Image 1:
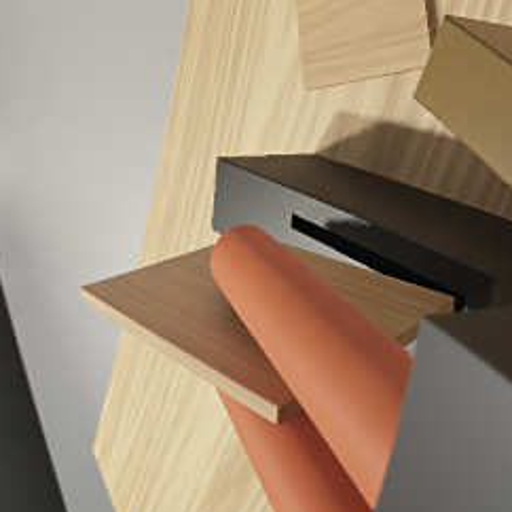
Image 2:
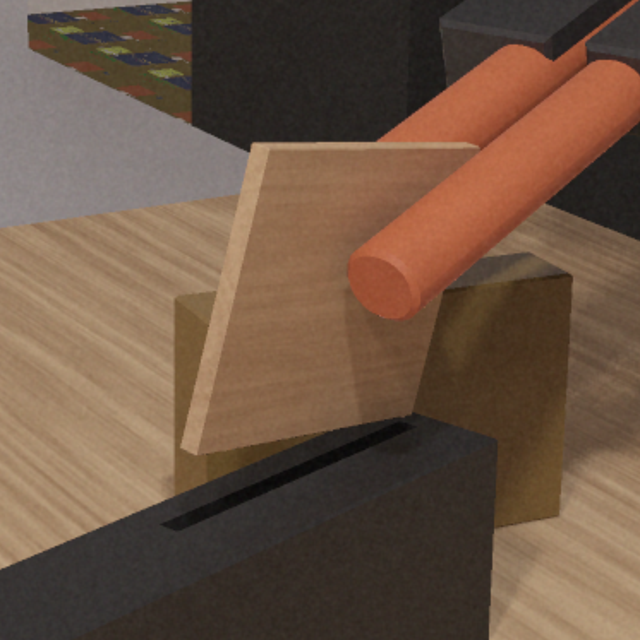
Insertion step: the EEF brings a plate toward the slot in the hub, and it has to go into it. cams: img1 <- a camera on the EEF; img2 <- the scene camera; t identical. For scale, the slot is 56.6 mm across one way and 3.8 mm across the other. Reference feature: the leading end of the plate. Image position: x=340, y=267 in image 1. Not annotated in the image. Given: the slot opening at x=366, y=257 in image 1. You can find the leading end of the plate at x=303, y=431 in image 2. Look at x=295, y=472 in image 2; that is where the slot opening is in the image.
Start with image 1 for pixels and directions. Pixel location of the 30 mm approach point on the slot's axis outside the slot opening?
x=251, y=274

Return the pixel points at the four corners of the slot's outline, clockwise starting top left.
x=292, y=212, x=466, y=297, x=461, y=316, x=290, y=227

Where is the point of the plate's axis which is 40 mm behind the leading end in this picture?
x=189, y=332

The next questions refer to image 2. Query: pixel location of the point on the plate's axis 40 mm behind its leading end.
x=364, y=184

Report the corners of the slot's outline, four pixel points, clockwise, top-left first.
x=159, y=524, x=399, y=420, x=417, y=426, x=177, y=531

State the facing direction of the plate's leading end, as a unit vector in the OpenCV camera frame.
[-0.23, 0.95, 0.20]

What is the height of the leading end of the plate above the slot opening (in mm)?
7 mm

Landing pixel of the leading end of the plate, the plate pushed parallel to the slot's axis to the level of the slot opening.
x=302, y=475

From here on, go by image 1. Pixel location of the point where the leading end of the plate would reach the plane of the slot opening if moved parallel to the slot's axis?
x=365, y=263

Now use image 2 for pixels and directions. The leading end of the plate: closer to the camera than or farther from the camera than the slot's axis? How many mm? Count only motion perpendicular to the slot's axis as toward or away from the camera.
closer, 1 mm

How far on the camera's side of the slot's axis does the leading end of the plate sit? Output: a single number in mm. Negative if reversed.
1

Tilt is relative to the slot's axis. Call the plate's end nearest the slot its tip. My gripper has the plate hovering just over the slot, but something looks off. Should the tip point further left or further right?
Further right.

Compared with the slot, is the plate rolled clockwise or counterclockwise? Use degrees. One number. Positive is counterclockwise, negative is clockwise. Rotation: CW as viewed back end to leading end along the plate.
3

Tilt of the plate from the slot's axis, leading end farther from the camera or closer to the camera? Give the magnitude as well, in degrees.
closer, 4 deg

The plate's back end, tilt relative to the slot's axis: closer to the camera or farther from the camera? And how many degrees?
farther, 4 deg

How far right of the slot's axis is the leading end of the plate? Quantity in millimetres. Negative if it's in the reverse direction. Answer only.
1

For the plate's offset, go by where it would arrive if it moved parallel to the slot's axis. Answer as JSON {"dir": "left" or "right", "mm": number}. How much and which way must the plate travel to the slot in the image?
{"dir": "left", "mm": 1}

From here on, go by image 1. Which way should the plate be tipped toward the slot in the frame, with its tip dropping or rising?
dropping
